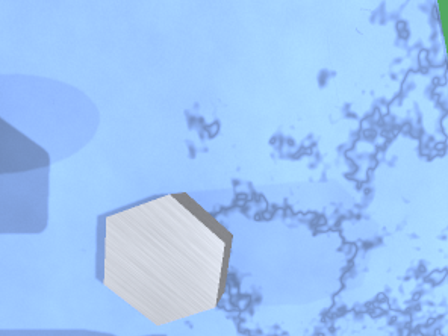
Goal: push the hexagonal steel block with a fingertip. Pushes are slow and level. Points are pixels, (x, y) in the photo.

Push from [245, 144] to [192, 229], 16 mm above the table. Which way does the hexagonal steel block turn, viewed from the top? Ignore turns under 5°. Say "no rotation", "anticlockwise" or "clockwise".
no rotation
